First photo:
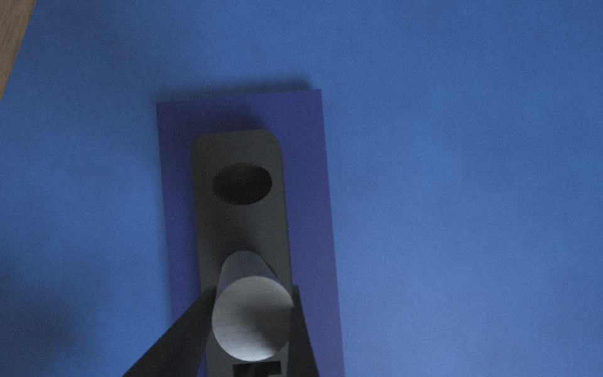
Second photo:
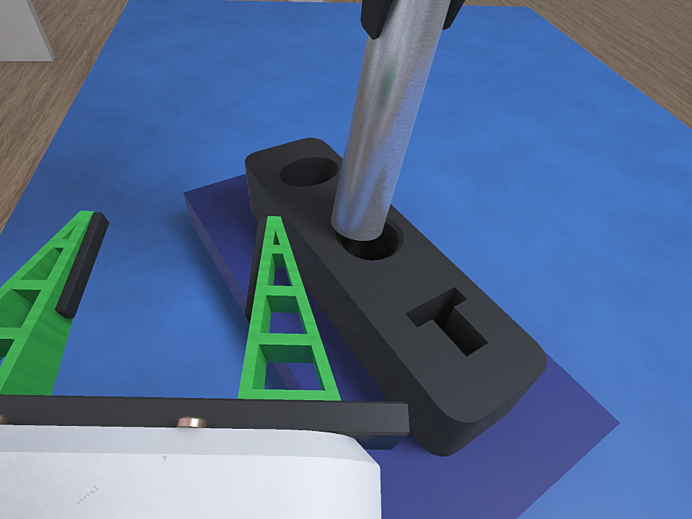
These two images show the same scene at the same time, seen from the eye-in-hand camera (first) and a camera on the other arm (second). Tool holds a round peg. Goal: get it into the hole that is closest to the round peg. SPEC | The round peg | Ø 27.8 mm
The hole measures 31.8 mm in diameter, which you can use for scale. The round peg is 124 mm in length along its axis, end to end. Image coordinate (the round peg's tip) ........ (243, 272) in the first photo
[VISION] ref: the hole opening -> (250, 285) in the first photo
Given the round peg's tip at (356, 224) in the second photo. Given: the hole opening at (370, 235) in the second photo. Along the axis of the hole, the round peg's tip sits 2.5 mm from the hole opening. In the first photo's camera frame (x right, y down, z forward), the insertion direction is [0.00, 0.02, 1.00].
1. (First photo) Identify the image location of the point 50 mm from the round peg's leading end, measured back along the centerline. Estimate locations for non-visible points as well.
(246, 285)
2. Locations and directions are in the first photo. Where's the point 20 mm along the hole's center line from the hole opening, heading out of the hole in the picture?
(246, 292)
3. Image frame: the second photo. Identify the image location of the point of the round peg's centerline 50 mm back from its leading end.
(378, 135)
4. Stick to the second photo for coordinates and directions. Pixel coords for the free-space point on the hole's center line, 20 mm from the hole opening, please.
(374, 206)
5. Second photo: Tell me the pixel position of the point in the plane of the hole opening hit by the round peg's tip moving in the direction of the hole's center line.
(356, 227)
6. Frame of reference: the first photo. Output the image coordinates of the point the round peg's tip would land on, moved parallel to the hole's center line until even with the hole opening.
(244, 272)
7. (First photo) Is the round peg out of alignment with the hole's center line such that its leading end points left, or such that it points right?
Left
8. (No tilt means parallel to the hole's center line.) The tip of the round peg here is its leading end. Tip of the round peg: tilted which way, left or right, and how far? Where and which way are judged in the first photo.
9.4° to the left
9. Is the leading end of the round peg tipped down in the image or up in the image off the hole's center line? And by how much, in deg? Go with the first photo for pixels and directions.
Down, 3.3 degrees
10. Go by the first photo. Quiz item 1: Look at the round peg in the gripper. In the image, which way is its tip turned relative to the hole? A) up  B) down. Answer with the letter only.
B
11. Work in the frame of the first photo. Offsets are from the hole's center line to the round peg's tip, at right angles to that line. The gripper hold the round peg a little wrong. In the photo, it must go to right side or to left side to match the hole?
Right side
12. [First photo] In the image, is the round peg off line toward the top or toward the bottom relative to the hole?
Toward the top
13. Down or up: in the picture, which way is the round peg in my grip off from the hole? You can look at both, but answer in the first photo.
up
